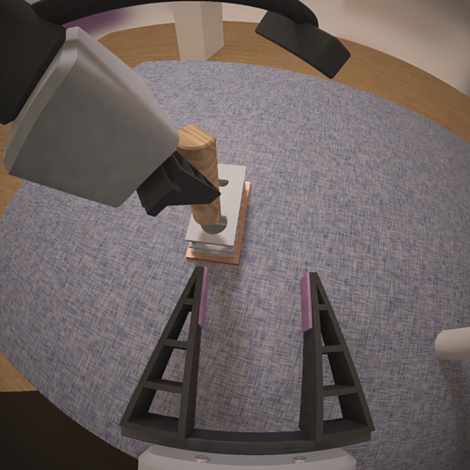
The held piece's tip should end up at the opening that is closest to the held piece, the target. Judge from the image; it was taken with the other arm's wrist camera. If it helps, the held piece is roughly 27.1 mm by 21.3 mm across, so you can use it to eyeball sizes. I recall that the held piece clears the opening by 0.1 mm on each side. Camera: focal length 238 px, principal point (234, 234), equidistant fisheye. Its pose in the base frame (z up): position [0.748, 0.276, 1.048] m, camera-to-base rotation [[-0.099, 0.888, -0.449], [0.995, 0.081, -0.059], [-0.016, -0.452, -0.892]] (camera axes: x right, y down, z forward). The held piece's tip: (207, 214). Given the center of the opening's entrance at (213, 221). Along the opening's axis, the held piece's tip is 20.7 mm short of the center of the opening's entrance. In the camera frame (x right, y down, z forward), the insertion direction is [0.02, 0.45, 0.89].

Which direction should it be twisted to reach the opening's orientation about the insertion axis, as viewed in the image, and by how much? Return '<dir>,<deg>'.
counterclockwise,37
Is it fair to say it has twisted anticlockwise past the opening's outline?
No
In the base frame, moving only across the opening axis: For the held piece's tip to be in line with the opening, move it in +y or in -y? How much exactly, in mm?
+y, 3.8 mm
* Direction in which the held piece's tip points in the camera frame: [-0.01, 0.46, 0.89]
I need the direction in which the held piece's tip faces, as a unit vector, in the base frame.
[0.02, -0.02, -1.00]
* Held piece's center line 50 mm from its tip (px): (201, 179)
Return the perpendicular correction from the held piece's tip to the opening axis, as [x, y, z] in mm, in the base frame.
[-3.7, 3.8, 0.0]
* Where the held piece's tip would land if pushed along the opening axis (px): (209, 224)
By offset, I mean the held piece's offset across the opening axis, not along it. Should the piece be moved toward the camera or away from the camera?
away from the camera
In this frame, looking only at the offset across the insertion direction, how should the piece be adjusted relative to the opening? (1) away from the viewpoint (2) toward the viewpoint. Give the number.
1
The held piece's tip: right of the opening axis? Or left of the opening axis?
Left
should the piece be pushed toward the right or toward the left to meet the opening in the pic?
toward the right
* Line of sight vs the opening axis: 31 degrees
